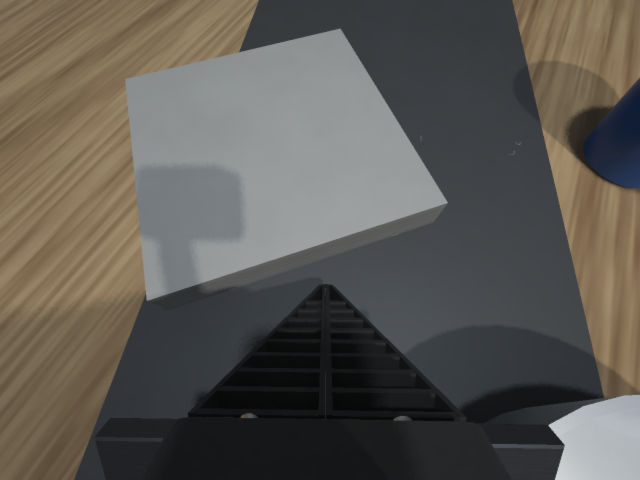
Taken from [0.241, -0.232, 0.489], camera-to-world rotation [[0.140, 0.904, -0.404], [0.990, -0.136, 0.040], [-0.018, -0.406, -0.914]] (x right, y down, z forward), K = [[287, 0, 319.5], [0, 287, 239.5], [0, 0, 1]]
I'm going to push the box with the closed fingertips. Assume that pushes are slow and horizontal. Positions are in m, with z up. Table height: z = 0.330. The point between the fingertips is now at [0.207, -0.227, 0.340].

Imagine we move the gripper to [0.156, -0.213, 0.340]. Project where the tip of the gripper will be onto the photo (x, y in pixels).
[337, 208]

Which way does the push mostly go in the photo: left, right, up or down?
up

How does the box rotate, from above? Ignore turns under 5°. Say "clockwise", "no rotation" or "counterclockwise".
counterclockwise
